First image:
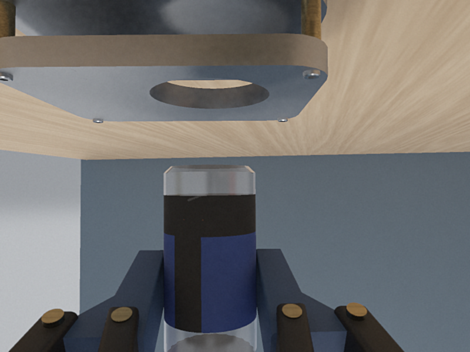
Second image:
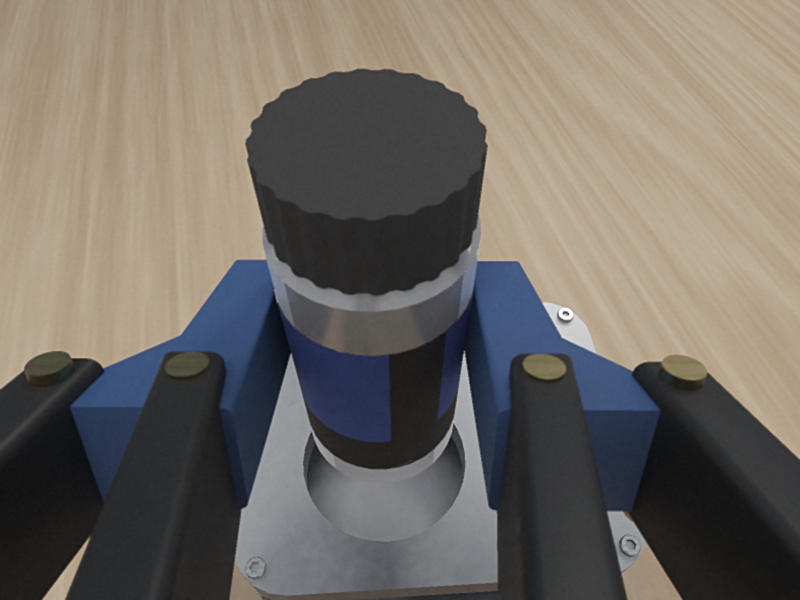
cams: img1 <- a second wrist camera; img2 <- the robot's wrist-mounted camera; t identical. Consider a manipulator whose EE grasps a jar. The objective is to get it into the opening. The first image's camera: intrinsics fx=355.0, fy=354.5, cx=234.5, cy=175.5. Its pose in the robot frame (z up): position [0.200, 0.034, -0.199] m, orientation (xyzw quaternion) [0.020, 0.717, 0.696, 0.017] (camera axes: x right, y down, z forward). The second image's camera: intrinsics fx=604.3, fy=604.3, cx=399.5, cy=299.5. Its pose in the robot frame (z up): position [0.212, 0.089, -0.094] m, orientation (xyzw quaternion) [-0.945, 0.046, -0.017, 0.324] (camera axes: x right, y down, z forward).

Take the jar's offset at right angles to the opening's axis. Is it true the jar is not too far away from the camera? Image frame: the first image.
Yes

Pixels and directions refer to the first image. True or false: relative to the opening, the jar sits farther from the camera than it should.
False

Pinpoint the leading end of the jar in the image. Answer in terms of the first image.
(209, 166)

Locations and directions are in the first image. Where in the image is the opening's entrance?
(210, 95)

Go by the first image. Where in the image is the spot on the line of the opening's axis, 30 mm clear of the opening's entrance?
(210, 189)

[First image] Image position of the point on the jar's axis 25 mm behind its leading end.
(210, 247)

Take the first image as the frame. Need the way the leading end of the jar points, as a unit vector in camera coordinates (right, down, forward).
[-0.01, -1.00, 0.03]

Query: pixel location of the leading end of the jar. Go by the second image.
(382, 418)

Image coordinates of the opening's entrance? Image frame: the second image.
(384, 457)

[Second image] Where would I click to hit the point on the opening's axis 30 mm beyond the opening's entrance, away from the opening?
(381, 394)

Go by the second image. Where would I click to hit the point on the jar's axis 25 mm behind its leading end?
(378, 350)

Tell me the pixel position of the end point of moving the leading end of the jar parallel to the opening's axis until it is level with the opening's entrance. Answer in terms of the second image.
(384, 463)

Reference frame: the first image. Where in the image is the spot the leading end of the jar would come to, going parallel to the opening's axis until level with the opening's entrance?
(209, 94)

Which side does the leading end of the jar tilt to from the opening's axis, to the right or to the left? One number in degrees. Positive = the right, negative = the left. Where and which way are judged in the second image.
0

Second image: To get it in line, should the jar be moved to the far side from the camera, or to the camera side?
To the far side from the camera, 1.4 mm.
